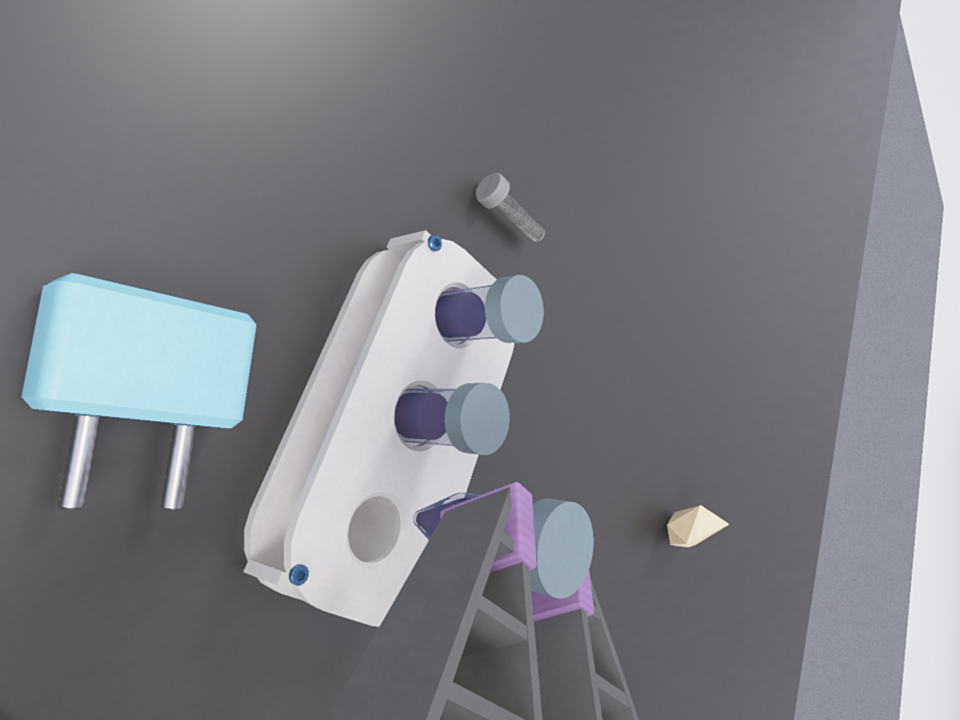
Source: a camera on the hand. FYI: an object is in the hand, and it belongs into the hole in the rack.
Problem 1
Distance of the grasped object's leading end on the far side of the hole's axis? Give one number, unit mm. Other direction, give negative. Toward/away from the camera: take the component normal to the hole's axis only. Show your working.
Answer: Leading end at [418, 517], hole at [378, 530]
Gap along the axis ≈ 17.1 mm
Pushed straight in, it lands at [372, 508]
Its miss has a component of 11.2 px toward the camera
Scale that way ≈ 3.16 px/mm
Offset = 11.2 / 3.16 = 3.5 mm
Final answer: -3.5
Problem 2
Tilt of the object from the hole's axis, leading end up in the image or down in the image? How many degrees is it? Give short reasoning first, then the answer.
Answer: Leading end at [418, 517]
30 mm back along its center line: [519, 539]
If it were straight, that would be at [520, 538]
The difference has a component of 0.8 px down in the image
At about 5.27 px/mm, that's 0.8 / 5.27 = 0.2 mm
Its back end leans asin(0.2 / 30) = 0° that way
Final answer: 0°
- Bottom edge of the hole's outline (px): [370, 563]
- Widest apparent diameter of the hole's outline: 69 px
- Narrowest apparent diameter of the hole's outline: 51 px
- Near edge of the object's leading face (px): [413, 516]
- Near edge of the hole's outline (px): [352, 524]
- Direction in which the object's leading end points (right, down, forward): [-0.72, 0.03, 0.69]
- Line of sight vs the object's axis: 42°
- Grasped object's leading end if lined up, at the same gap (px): [424, 541]
